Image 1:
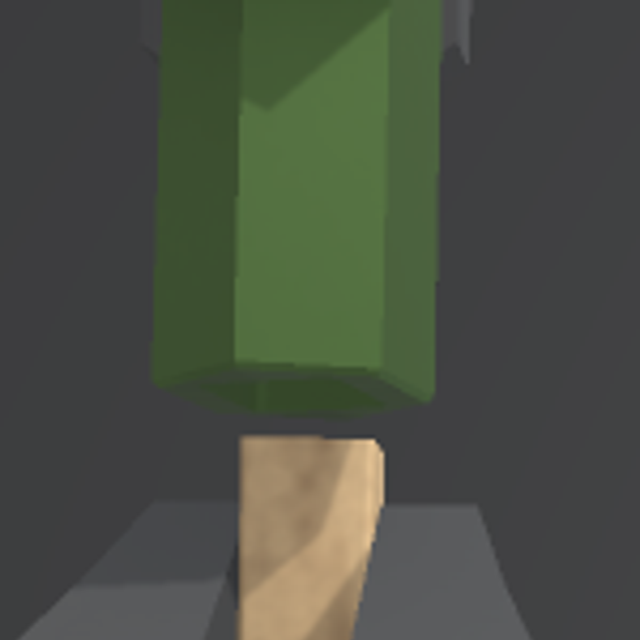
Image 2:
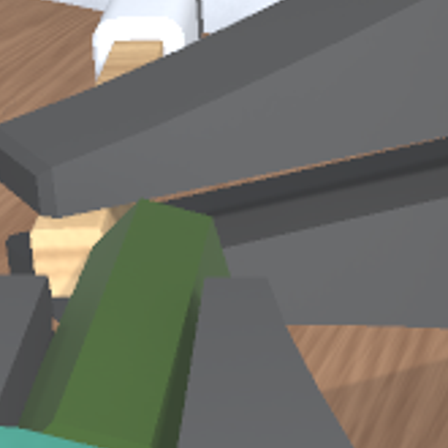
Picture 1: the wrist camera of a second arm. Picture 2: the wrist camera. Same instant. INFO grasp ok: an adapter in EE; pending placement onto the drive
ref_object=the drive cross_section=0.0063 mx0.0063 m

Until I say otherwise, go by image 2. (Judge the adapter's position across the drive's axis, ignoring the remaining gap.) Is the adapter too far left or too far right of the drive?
right
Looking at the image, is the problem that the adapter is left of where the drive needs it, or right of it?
It's right of it.
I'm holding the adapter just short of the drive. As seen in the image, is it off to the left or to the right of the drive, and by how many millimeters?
To the right, 8.0 mm
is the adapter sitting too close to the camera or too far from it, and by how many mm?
too close to the camera, 3.0 mm
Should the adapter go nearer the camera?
No
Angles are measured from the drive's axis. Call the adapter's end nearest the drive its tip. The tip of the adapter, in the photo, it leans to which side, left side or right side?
right
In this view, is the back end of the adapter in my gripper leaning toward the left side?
Yes
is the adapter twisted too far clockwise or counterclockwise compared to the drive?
clockwise
